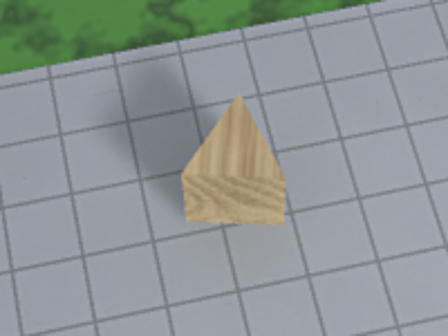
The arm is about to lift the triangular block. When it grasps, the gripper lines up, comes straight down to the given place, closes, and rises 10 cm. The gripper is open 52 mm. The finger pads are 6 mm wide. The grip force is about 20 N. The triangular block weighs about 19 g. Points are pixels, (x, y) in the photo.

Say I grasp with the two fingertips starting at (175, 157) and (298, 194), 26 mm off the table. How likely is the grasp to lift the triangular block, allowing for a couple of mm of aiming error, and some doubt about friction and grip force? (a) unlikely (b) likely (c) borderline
c
